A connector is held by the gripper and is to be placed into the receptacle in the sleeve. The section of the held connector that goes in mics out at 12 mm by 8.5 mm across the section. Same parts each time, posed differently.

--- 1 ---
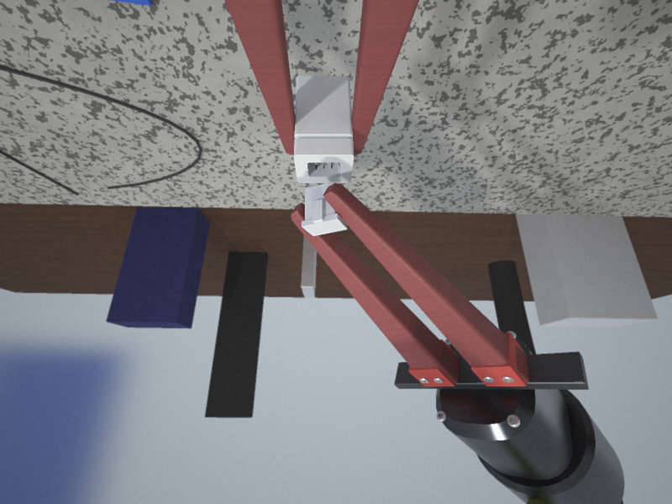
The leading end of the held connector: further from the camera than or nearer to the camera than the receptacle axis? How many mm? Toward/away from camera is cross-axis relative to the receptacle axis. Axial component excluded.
0.0 mm

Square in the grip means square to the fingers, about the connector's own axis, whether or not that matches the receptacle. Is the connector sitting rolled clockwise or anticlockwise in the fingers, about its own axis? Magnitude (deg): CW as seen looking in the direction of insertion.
Clockwise, 22°

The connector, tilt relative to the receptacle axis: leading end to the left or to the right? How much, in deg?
0°
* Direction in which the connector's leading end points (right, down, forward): [-0.02, -0.93, 0.37]

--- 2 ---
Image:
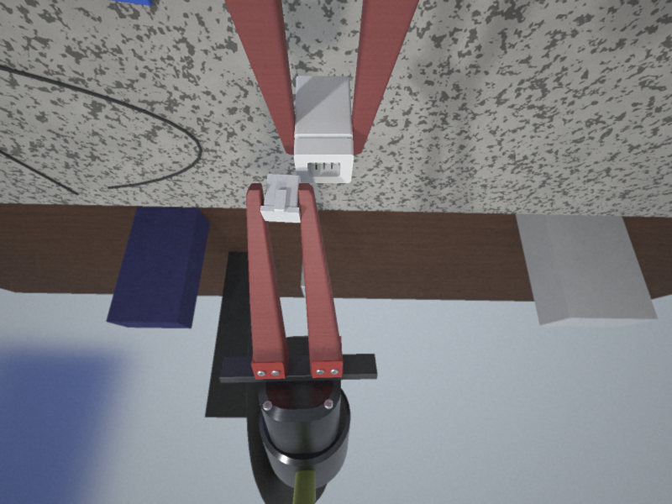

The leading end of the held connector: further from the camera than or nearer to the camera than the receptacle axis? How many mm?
Further, 3.2 mm

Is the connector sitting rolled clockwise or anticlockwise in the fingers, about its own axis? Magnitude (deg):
0°

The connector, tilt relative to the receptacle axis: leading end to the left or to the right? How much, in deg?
Right, 3°
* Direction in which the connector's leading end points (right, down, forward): [0.05, -0.95, 0.30]

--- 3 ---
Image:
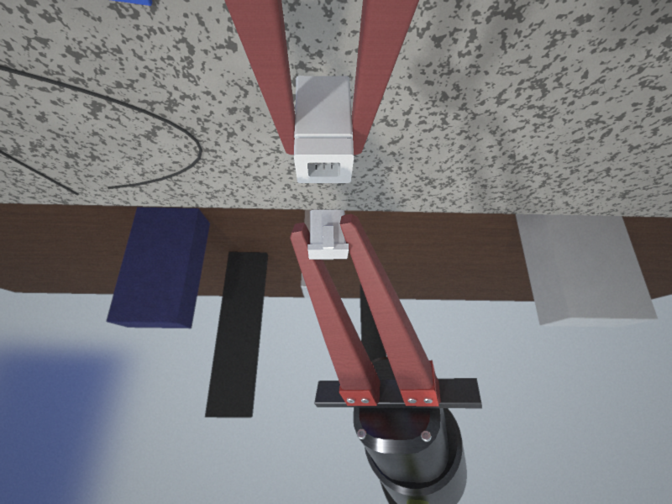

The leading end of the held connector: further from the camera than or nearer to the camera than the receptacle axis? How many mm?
Further, 1.4 mm

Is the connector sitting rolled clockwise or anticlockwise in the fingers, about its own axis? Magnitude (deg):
Clockwise, 21°

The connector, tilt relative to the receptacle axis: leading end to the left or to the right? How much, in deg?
0°
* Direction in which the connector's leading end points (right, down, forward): [-0.03, -0.93, 0.37]

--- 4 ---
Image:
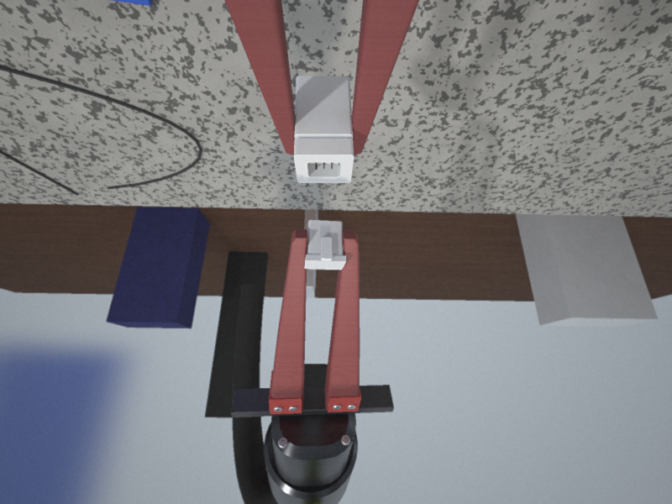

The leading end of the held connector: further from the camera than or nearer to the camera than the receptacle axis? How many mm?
Further, 3.4 mm

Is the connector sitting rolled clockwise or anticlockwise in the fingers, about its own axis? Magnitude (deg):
Clockwise, 3°

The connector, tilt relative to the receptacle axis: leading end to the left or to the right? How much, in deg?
0°
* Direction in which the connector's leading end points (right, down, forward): [-0.02, -0.93, 0.37]
